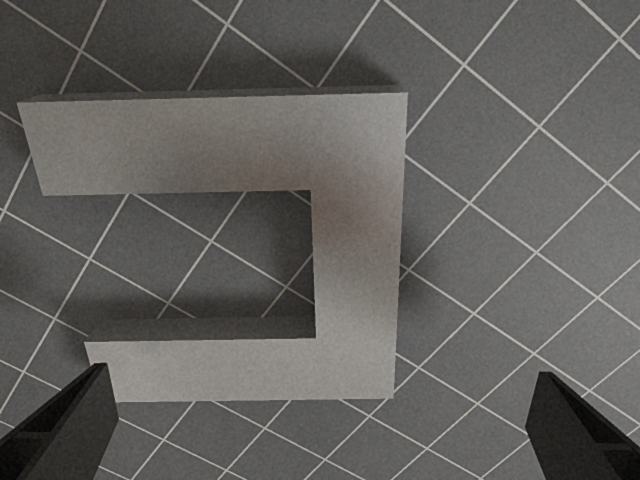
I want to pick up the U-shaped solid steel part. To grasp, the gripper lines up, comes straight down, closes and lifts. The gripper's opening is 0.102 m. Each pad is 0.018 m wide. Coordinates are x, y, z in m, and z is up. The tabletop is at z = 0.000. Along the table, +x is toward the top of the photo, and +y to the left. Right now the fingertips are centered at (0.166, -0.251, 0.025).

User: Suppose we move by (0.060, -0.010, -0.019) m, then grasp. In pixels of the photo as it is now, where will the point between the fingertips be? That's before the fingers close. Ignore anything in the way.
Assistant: (367, 131)

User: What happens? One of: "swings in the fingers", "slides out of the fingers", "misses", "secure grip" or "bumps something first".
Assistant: bumps something first
